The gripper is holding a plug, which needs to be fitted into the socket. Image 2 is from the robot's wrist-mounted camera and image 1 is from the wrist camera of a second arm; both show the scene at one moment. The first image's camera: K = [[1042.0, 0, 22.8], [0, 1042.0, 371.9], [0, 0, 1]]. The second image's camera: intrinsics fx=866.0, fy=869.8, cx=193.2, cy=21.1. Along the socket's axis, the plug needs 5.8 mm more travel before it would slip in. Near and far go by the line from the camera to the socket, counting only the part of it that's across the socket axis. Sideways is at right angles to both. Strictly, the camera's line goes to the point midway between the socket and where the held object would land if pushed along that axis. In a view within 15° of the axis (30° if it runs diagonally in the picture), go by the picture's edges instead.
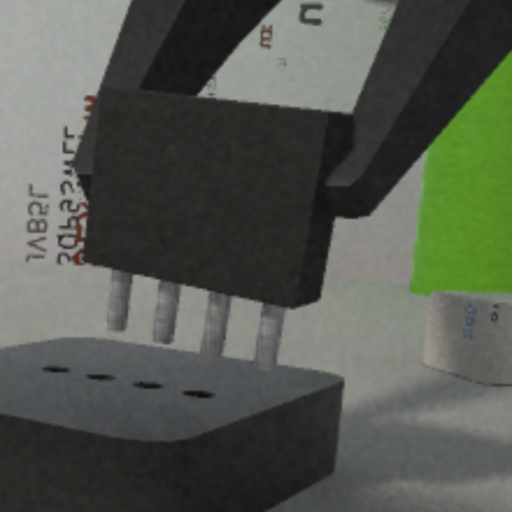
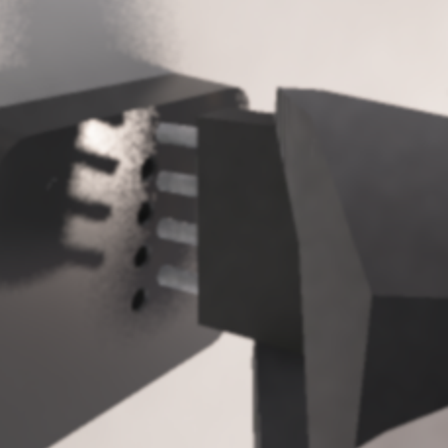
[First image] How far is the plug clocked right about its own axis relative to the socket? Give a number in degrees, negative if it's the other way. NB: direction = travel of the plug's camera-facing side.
-0.3
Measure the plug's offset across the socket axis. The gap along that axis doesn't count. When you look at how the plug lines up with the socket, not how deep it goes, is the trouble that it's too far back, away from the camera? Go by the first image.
No
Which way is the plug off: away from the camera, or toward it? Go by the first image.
toward
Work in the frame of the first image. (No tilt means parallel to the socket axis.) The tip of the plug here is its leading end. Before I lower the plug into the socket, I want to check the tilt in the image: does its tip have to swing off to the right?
Yes
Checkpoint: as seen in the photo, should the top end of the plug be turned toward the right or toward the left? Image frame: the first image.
left
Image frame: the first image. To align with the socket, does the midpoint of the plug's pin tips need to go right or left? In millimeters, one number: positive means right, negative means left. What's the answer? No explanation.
-9
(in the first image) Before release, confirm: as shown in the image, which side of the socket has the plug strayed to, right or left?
Right
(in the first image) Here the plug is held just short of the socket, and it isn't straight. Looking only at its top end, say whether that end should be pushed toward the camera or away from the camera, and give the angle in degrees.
Away from the camera, 5.5°
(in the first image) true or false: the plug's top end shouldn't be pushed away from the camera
false
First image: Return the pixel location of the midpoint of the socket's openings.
[124, 381]
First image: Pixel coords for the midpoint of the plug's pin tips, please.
[186, 347]
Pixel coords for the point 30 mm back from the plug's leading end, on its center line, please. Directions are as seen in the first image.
[218, 134]
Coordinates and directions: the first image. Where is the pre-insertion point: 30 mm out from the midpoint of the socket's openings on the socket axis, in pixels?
[138, 173]
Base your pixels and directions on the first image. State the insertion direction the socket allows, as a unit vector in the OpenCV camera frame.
[-0.05, 0.98, 0.18]
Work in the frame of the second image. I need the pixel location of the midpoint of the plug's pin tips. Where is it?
[162, 204]
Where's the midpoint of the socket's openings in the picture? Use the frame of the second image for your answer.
[144, 235]
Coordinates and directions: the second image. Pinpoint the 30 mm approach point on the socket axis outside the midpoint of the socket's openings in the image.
[292, 292]
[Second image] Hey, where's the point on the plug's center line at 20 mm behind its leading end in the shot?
[268, 225]
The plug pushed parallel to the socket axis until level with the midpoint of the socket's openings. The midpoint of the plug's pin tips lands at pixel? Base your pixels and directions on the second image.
[136, 194]
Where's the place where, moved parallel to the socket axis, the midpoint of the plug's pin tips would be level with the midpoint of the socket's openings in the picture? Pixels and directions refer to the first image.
[183, 387]
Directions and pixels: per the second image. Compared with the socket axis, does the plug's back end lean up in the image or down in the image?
up
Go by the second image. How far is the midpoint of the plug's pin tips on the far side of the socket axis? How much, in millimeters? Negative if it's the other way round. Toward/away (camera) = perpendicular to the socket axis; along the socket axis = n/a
-6
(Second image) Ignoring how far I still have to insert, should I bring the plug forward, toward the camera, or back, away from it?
I should bring it back.
